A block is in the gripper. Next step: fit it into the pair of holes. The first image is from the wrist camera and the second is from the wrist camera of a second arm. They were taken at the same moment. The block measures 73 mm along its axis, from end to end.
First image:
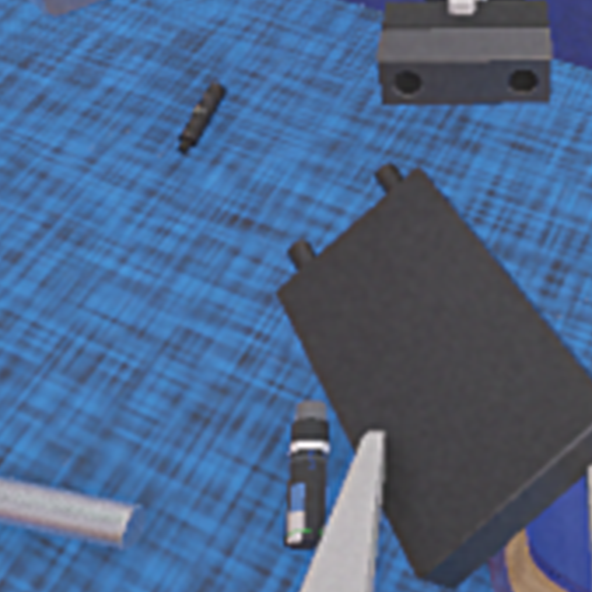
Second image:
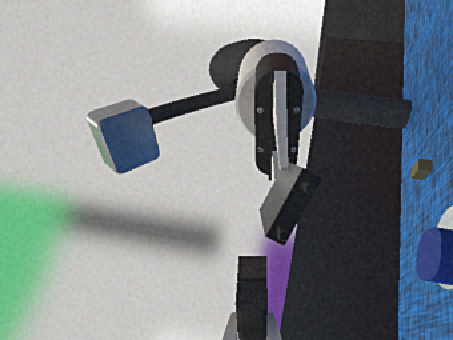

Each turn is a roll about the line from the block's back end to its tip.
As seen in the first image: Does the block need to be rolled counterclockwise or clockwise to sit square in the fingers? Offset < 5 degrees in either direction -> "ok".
Clockwise
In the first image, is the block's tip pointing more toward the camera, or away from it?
Away
